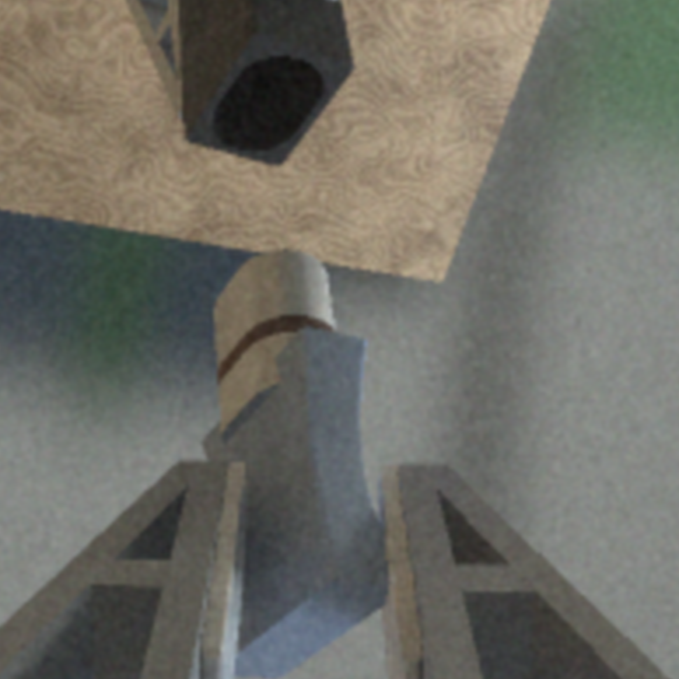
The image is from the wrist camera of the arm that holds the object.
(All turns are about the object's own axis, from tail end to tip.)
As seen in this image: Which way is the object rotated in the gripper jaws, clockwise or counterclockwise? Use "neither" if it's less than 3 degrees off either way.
clockwise
